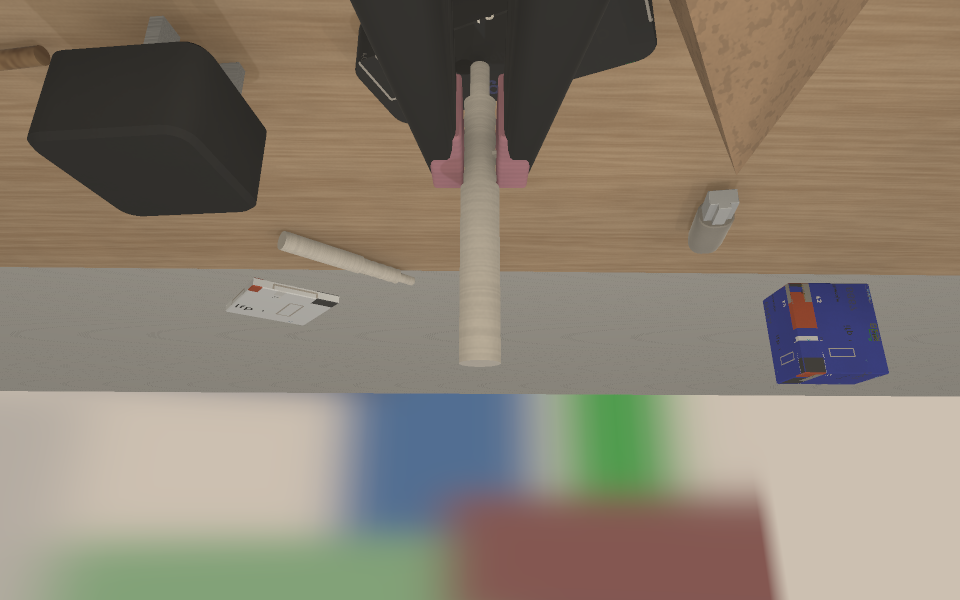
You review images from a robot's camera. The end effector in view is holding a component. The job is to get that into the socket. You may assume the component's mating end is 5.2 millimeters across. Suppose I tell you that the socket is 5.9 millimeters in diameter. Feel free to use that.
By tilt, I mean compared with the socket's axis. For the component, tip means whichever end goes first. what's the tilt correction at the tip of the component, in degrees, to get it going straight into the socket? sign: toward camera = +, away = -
-3.7°
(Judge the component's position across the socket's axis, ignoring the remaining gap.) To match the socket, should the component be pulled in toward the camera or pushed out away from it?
Pushed out
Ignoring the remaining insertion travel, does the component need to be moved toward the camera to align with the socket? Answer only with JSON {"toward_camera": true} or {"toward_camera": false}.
{"toward_camera": false}
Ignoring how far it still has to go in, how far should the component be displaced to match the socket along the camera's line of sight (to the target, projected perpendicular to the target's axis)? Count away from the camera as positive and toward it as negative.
+2.2 mm
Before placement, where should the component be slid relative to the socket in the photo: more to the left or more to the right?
It should be slid more to the left.
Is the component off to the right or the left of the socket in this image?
The right
